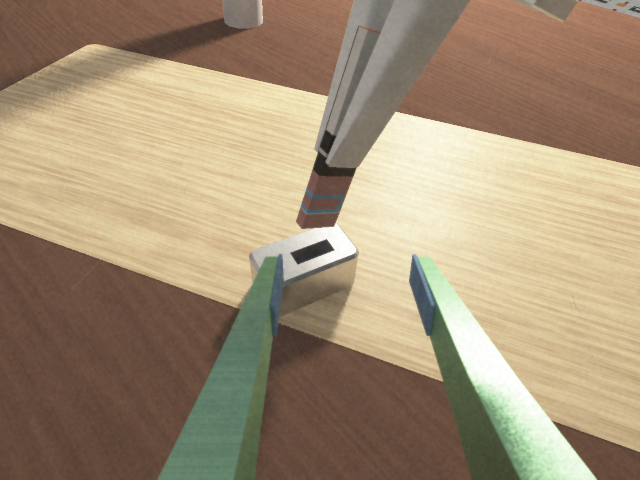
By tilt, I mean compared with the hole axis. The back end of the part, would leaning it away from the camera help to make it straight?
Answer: No

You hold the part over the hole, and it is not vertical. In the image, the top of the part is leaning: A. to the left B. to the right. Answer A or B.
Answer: B
